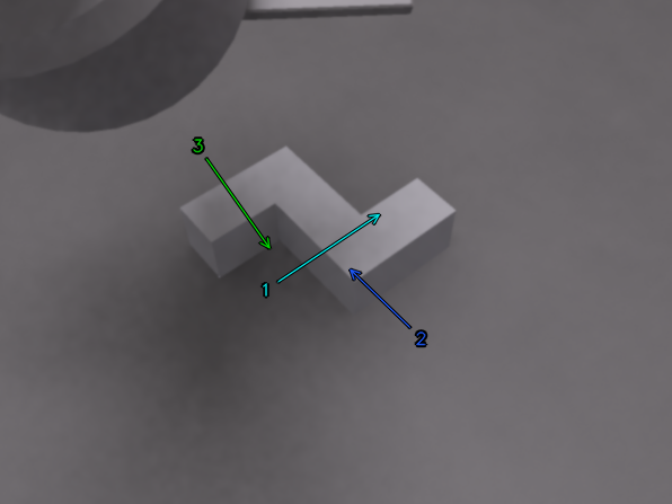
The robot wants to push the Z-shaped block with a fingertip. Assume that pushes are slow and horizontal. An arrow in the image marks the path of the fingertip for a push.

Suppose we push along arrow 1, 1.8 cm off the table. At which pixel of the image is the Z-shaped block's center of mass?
(318, 227)

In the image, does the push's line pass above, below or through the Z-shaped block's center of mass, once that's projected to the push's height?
Below it

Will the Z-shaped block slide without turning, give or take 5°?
No
